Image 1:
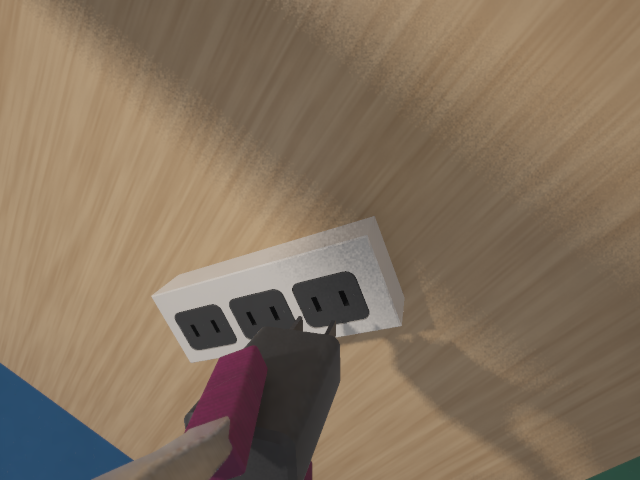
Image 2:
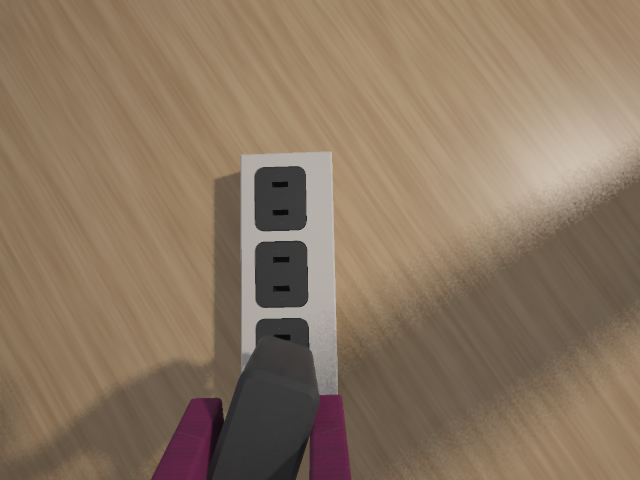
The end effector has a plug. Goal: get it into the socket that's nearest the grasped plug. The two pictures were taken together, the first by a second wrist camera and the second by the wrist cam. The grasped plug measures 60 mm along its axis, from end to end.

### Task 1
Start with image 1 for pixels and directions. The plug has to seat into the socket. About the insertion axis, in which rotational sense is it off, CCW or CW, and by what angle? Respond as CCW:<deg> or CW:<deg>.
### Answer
CW:19.4
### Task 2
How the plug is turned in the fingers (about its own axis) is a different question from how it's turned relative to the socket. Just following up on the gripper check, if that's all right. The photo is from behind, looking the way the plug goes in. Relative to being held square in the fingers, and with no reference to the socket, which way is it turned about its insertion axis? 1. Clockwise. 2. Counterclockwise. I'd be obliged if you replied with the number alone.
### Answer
1
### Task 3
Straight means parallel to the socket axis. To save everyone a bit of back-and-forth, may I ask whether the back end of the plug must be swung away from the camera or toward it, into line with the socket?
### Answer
Away
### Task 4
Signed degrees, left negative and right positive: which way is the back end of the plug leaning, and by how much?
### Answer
-3.8°
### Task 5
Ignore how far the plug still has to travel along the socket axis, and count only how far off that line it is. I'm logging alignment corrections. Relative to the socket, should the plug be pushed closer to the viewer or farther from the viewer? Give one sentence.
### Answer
It should be pushed farther from the viewer.
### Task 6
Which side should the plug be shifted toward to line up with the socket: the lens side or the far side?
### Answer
the far side
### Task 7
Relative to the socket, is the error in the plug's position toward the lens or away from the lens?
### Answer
Toward the lens
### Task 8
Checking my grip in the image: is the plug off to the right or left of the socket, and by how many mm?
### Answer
Left, 1 mm
